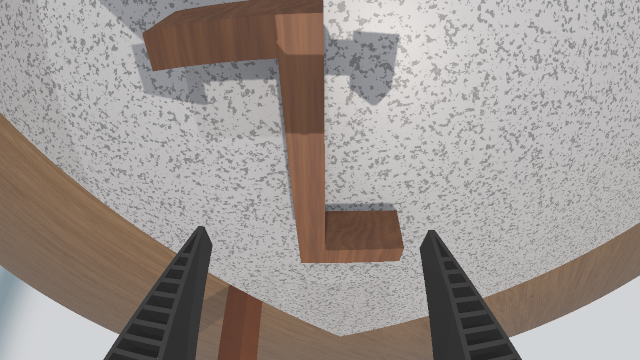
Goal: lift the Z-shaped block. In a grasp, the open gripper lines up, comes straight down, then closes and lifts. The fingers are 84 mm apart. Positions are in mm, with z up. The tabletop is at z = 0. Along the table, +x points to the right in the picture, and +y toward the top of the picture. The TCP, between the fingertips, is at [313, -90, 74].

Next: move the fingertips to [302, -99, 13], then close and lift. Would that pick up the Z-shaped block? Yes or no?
Yes

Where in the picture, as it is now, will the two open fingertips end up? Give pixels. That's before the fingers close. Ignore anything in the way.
[222, 155] and [376, 157]

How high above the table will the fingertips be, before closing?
13 mm

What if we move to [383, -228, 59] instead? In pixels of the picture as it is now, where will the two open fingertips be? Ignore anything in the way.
[354, 320] and [453, 313]

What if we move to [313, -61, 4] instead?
[233, 84] and [402, 87]

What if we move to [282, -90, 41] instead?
[167, 177] and [341, 180]

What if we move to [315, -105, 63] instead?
[229, 236] and [415, 238]
